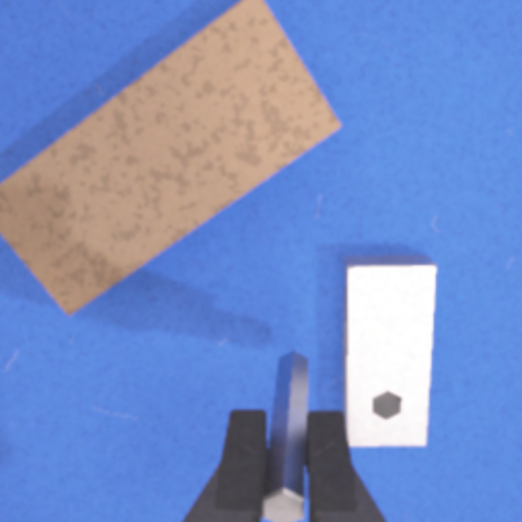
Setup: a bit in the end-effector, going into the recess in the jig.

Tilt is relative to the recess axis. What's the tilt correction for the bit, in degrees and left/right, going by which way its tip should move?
3° left
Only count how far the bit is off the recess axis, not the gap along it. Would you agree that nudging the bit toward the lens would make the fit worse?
Yes
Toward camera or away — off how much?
18 mm toward the camera.
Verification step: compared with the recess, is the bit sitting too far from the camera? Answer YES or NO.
NO
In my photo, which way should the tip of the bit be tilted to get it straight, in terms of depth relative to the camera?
Away from the camera
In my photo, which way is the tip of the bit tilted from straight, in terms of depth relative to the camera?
Toward the camera
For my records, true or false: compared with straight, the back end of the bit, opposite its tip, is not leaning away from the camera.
False
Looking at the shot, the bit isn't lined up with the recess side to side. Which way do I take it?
Right
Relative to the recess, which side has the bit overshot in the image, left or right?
Left
